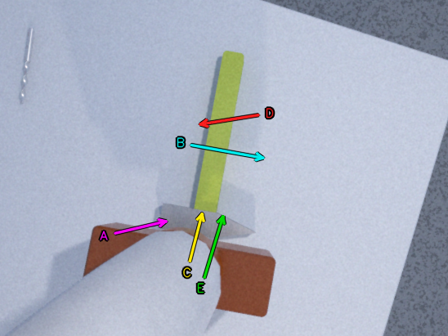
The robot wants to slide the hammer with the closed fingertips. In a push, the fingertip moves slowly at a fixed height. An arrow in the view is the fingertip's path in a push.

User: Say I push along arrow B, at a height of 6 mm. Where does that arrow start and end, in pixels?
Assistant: From (191, 145) to (262, 157)

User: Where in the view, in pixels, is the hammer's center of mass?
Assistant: (201, 212)

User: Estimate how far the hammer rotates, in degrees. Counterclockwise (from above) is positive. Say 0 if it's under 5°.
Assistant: -47
